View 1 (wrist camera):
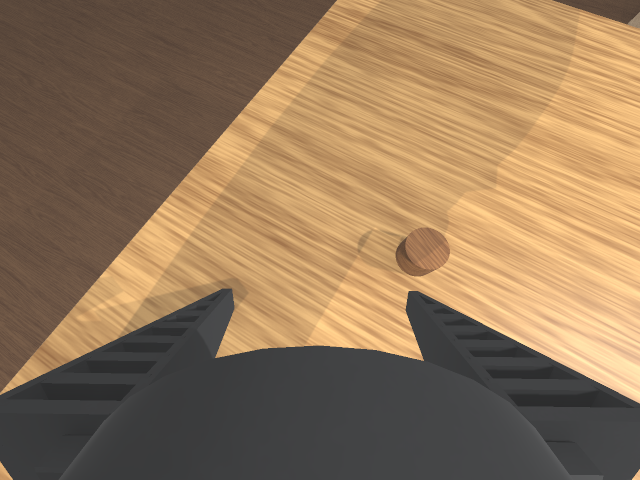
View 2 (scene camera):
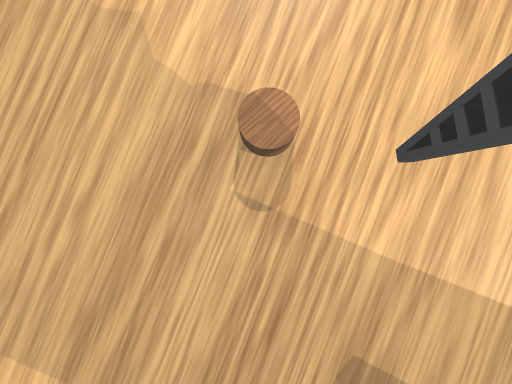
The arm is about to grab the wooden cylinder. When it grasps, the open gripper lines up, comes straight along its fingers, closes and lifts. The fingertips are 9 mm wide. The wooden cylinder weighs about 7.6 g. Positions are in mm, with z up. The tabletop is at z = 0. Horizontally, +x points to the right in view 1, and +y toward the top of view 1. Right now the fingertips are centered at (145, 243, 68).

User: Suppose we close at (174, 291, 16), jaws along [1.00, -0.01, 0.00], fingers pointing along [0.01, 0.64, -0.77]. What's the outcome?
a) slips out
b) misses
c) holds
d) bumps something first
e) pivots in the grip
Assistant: d
